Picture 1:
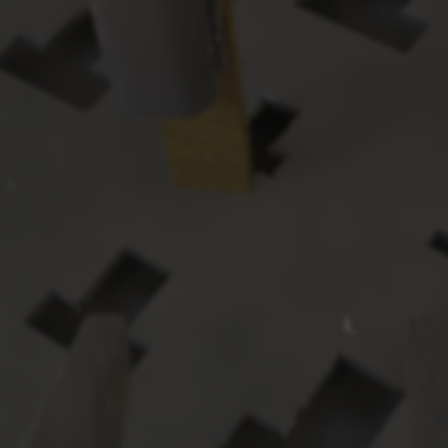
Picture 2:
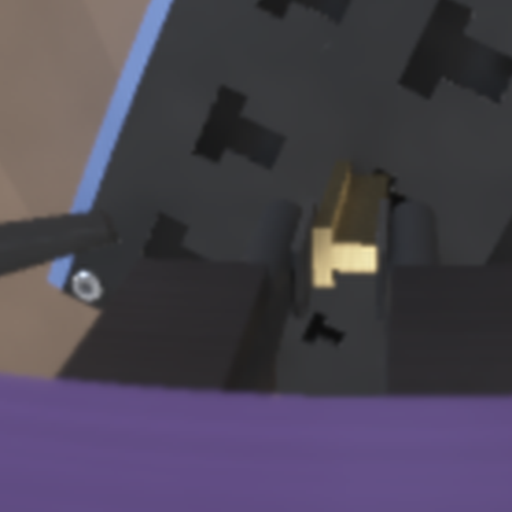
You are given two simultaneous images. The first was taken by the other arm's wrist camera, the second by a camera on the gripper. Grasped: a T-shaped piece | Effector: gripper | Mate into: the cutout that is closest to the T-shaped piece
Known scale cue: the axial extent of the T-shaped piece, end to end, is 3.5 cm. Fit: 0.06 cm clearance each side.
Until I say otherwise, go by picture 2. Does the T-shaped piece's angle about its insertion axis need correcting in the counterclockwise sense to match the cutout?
No.
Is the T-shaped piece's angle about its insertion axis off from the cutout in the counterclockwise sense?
Yes.
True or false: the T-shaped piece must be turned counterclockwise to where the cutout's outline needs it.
False
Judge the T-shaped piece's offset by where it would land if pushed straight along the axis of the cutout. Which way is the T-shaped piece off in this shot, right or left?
It's off to the left.
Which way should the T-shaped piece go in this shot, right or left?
It should go right.
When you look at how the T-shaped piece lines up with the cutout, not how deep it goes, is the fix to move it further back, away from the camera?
Yes
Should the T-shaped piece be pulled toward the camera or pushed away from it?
pushed
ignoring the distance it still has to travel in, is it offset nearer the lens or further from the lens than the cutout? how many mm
nearer the lens, 3.9 mm
